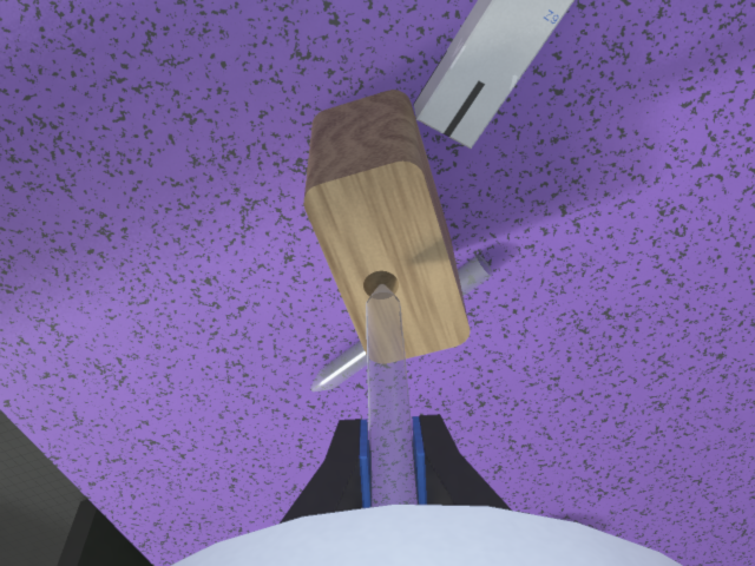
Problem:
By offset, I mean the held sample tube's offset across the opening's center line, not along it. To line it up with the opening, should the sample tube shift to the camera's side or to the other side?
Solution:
the other side

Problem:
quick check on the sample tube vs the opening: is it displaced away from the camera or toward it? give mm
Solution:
toward the camera, 4.2 mm
